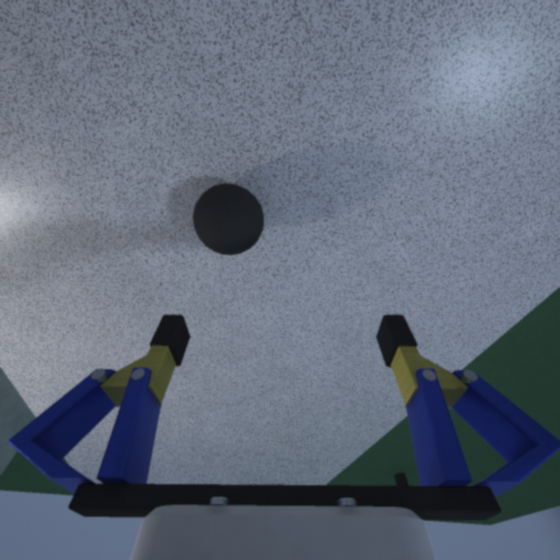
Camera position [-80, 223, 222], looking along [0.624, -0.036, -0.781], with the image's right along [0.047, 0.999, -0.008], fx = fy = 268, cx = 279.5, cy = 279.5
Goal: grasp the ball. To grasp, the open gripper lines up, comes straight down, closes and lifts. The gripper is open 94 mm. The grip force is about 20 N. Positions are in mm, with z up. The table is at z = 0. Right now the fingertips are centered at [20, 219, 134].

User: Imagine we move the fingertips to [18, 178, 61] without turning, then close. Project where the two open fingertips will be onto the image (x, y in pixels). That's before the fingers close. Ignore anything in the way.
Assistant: [157, 247] and [291, 246]

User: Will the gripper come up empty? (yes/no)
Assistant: yes
